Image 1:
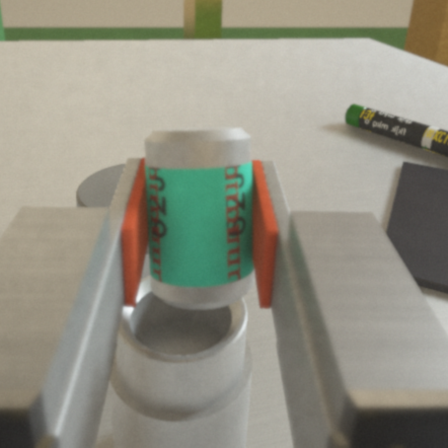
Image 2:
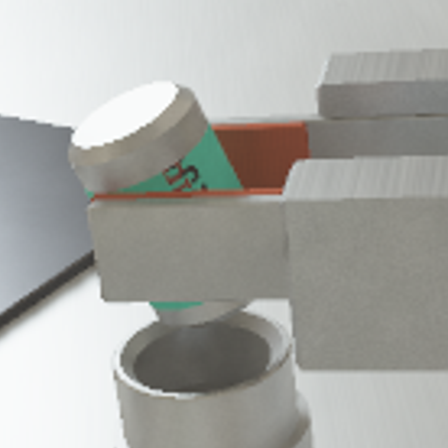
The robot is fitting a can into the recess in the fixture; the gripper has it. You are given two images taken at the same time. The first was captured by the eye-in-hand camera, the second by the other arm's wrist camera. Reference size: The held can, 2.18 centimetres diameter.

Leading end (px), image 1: (203, 292)
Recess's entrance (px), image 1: (181, 309)
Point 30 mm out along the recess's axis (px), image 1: (182, 191)
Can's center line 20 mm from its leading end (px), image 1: (199, 199)
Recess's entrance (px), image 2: (200, 349)
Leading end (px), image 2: (220, 294)
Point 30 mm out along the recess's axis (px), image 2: (177, 183)
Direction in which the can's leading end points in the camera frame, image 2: [0.43, 0.76, 0.49]
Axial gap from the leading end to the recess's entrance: 7.6 mm
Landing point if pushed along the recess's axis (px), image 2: (225, 334)
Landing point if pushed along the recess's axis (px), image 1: (202, 320)

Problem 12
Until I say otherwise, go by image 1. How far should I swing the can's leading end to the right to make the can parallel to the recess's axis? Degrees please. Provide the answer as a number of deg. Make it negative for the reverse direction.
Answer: -3

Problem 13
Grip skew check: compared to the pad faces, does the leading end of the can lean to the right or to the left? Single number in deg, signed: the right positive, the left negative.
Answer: 3

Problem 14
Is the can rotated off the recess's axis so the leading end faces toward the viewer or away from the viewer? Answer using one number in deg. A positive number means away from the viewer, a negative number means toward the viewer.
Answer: -19

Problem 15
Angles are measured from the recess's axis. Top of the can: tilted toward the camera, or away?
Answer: Away

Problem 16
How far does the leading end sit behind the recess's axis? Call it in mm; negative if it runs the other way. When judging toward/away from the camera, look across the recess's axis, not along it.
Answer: -3.5

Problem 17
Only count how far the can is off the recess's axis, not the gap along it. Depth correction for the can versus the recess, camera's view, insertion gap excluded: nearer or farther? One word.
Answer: farther

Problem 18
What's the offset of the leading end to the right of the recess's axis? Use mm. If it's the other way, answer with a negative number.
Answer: 4.7

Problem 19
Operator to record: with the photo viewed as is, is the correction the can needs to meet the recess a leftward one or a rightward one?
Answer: Leftward

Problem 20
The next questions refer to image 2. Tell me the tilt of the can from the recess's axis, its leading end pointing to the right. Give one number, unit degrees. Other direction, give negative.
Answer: 19
